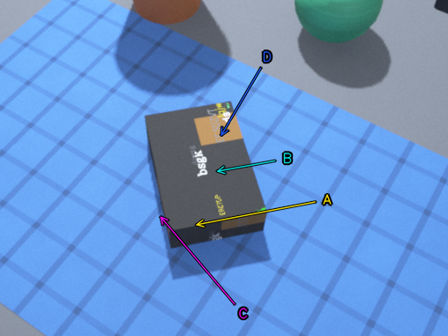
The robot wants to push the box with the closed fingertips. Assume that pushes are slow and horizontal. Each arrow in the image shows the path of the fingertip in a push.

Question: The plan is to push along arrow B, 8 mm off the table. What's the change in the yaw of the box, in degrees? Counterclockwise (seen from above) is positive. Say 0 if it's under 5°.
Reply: 0

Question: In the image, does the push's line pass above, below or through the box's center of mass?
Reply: Through it

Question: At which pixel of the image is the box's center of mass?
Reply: [202, 171]

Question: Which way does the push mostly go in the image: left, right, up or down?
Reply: left

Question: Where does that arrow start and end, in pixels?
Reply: From [275, 160] to [217, 171]
